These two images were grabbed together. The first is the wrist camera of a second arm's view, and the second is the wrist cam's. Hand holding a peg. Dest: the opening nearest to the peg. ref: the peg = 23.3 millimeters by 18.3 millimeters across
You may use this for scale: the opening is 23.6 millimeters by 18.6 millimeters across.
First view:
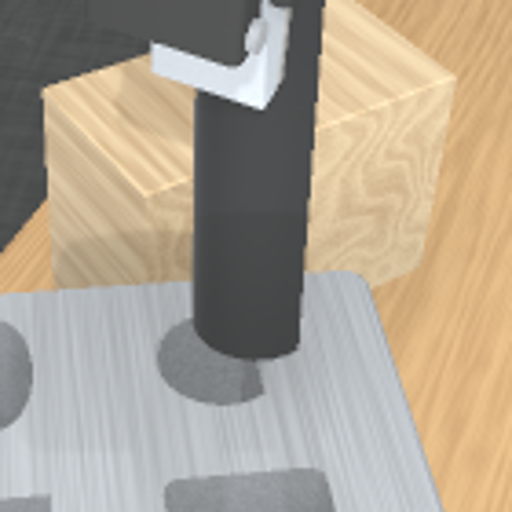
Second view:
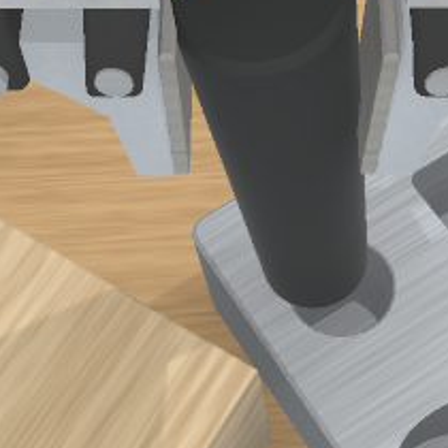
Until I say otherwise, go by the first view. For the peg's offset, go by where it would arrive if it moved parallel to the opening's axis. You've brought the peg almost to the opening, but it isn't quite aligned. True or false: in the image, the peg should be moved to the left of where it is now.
True
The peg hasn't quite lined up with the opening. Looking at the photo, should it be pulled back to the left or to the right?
It should be pulled back to the left.
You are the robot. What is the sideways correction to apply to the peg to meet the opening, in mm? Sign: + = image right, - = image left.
-6 mm
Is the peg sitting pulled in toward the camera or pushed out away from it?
Pushed out away from the camera, 4 mm.
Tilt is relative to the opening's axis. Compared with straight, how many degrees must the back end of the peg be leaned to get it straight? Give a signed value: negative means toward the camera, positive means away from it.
-5°
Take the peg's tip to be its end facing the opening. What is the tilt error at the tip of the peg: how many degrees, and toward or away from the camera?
5° toward the camera
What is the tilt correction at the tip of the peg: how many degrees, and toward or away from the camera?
5° away from the camera
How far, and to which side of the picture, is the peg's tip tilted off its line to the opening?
2° to the right
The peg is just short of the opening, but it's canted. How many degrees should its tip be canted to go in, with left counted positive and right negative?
+2°
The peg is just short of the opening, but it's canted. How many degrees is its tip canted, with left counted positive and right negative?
-2°
